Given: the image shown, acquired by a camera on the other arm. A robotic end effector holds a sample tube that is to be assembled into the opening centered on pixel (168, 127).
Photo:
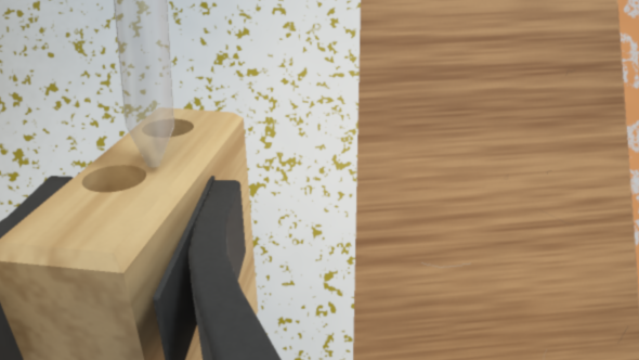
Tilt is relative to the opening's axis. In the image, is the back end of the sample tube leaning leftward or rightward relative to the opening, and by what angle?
Rightward, 5°
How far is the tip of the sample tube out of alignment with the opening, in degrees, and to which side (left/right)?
5 degrees, left
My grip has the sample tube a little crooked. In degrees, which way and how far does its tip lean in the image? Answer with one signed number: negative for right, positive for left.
5°
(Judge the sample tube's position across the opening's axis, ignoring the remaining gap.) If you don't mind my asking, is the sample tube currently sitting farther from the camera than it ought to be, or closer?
closer
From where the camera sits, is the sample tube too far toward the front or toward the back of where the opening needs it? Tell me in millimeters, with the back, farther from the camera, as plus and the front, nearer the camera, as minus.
-21 mm
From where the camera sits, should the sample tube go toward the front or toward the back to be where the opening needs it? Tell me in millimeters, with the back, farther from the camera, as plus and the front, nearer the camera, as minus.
+21 mm
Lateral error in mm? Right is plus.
-4 mm
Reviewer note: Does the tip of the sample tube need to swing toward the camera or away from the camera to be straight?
The tip needs to swing 7° away from the camera.
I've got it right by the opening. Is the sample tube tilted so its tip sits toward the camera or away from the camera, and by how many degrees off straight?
Tip toward the camera, 7°
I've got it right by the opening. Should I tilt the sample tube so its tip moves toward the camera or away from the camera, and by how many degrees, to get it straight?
Tip away from the camera, 7°
